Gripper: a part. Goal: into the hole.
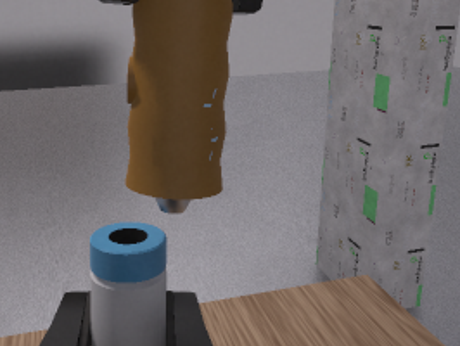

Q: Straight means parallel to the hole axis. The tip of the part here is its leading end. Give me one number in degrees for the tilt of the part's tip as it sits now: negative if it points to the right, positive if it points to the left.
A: +3°
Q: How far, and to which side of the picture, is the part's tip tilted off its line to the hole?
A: 3° to the left
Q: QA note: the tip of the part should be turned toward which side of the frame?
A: Right
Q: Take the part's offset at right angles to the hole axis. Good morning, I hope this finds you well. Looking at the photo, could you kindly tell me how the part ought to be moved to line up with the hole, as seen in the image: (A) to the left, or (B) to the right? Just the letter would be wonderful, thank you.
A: A
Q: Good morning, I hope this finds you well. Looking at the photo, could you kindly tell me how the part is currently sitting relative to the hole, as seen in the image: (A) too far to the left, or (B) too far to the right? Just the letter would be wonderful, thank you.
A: B
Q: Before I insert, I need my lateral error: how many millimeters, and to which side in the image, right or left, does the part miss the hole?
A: 10.9 mm, right
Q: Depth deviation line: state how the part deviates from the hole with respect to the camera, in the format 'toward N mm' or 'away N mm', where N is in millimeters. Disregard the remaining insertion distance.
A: toward 3.1 mm
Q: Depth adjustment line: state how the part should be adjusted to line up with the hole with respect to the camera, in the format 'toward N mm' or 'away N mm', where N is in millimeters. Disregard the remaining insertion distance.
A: away 3.1 mm
